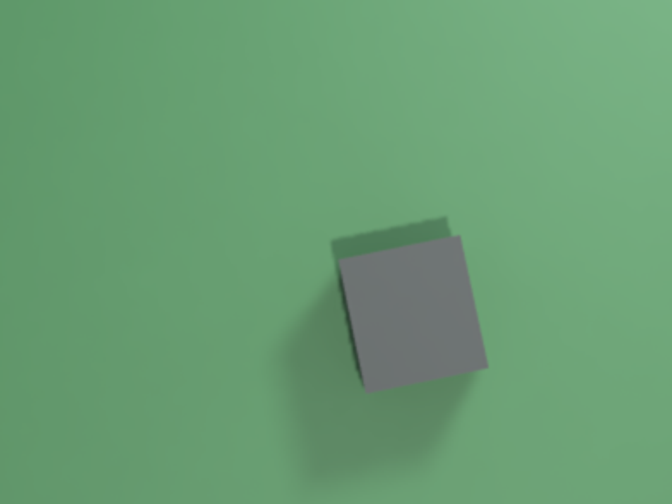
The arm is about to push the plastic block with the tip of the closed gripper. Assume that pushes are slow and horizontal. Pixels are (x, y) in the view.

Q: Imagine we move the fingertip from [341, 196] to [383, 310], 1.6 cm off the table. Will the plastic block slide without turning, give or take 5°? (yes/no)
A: no
